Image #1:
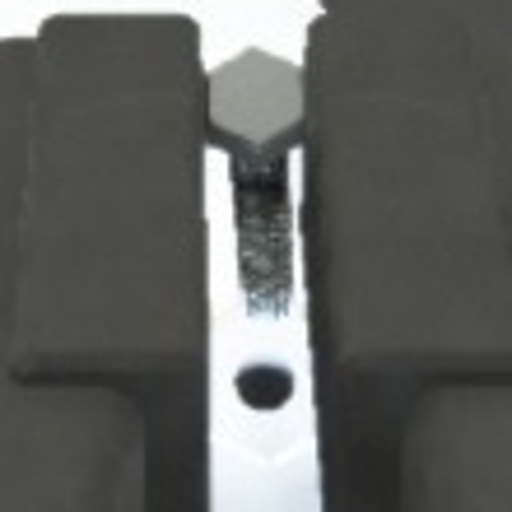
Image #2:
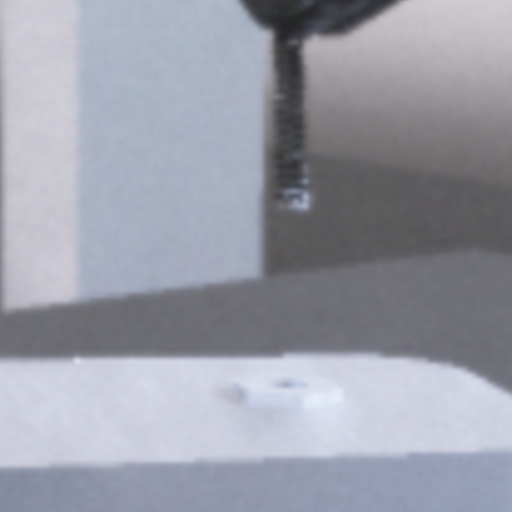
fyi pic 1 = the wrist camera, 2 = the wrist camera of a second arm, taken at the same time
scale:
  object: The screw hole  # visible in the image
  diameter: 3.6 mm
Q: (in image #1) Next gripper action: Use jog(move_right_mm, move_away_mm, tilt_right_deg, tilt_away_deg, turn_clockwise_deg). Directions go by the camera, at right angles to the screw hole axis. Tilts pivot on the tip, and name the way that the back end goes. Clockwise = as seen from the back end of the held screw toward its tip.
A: jog(0.1, 0.1, 2, -2, 0)
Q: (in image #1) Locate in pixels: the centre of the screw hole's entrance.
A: (264, 382)
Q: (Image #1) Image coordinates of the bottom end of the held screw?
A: (267, 298)
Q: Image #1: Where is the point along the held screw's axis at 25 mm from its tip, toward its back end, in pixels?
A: (255, 98)
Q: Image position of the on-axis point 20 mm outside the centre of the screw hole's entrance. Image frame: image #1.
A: (270, 267)
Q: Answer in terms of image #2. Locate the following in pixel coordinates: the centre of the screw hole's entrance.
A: (286, 383)
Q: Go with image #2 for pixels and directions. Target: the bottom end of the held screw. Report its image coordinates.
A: (291, 205)
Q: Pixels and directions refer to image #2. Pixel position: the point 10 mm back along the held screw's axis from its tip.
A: (289, 83)
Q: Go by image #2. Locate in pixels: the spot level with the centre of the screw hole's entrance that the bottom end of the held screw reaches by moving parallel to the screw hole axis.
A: (286, 383)
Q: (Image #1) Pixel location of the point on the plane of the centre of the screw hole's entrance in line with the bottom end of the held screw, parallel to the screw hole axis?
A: (263, 383)
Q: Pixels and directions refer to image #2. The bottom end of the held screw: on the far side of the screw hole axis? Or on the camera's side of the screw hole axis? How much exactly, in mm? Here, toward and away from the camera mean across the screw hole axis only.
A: camera's side, 0.1 mm
